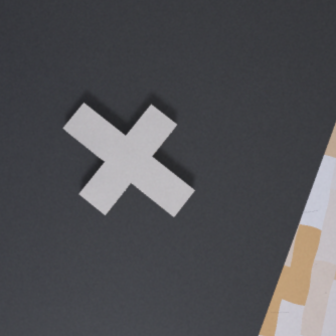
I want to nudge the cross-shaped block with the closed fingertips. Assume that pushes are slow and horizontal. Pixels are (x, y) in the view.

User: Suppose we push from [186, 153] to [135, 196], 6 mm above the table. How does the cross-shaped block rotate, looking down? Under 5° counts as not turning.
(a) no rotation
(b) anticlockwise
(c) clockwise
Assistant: c
